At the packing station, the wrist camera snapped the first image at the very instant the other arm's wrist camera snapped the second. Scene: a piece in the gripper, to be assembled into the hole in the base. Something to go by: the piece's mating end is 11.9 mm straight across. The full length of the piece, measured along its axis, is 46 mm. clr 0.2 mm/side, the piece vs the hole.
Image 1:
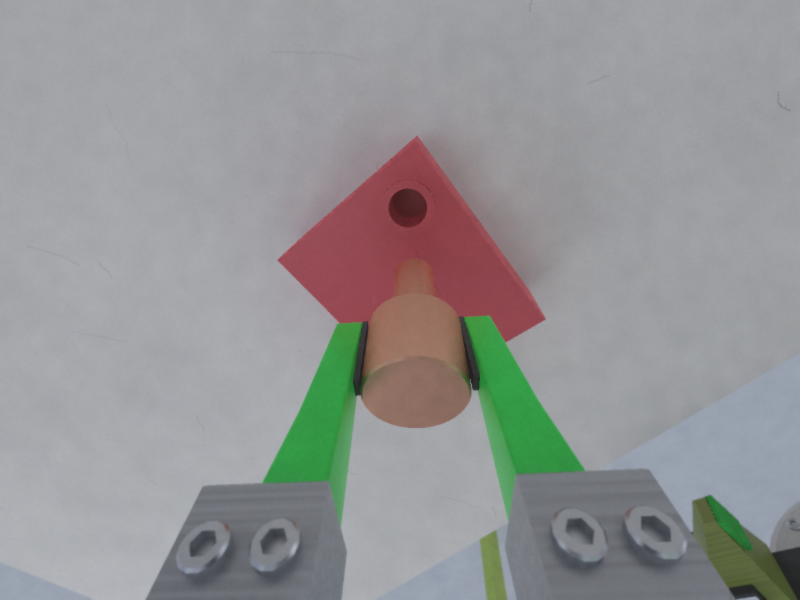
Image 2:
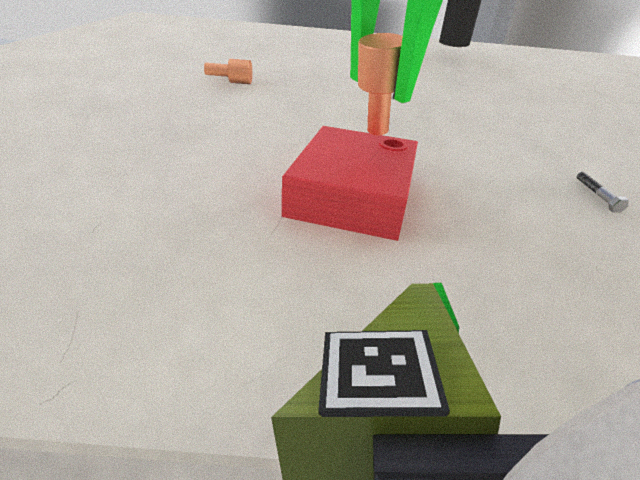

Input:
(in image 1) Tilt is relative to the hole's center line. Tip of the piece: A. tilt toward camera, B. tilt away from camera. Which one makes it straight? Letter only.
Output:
B
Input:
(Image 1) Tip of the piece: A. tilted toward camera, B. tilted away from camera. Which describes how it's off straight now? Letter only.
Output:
A
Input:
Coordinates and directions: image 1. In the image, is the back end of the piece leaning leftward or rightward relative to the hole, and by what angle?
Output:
Rightward, 4.1°
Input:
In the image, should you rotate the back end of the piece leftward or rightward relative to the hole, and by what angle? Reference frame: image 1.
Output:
Leftward, 4.1°
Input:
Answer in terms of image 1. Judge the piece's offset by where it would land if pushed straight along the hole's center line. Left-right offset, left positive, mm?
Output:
-5.0 mm
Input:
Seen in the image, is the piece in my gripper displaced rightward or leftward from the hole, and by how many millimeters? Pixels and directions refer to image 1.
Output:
Rightward, 5.0 mm
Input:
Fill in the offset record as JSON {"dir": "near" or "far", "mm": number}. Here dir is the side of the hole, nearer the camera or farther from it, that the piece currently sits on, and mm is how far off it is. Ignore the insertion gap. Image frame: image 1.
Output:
{"dir": "far", "mm": 17.2}
